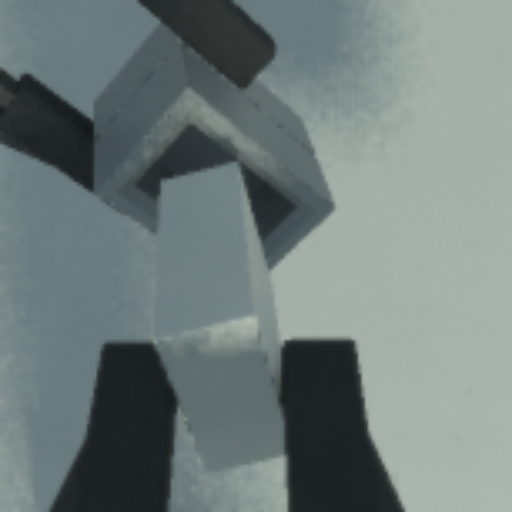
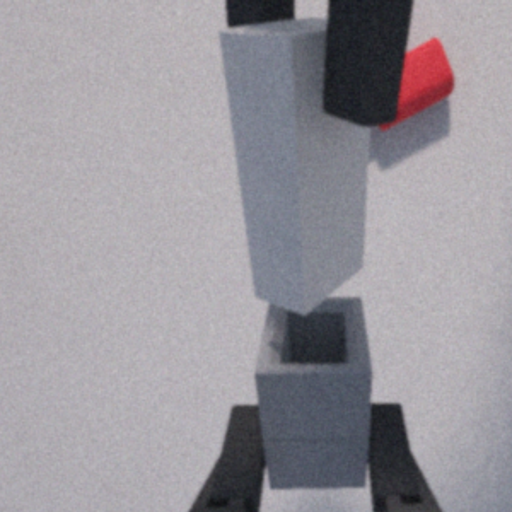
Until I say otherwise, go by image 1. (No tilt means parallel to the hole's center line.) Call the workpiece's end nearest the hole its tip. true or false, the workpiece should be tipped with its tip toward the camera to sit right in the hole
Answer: true

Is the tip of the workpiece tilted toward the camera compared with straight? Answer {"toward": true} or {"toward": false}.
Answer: {"toward": false}

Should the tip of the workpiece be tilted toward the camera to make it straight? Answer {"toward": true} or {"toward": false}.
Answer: {"toward": true}

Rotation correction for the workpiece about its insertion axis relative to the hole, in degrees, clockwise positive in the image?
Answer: -33.2

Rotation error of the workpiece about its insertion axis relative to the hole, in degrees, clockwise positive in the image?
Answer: +33.2

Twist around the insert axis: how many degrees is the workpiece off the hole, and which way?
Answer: 33.2°, clockwise

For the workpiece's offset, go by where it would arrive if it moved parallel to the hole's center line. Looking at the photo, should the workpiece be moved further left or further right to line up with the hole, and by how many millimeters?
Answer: Further right, 1.1 mm

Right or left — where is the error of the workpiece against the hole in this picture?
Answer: Left

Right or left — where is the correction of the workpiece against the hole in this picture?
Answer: Right

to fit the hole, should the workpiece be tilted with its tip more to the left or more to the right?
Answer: left

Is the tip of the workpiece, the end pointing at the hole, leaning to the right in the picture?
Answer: Yes

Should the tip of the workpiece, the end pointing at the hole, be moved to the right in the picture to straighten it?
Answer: No

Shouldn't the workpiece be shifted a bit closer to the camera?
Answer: No

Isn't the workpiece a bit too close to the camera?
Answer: Yes

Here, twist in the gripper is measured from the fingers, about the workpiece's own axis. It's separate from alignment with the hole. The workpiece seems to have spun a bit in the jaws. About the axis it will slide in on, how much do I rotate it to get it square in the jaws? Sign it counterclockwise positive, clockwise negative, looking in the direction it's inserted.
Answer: -13.4°

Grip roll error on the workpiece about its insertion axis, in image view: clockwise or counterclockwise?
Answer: counterclockwise
